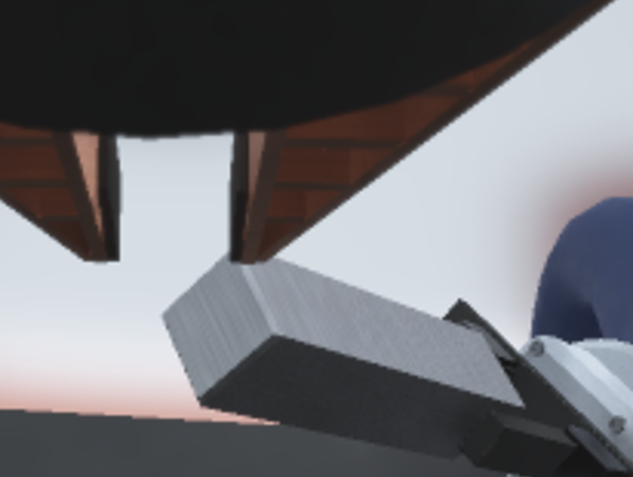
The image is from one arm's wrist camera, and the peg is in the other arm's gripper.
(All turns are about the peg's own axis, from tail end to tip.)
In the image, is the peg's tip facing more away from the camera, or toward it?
Toward
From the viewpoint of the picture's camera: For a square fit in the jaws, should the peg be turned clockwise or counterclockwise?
Counterclockwise
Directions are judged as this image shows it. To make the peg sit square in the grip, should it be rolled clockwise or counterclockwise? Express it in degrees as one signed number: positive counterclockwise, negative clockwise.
13
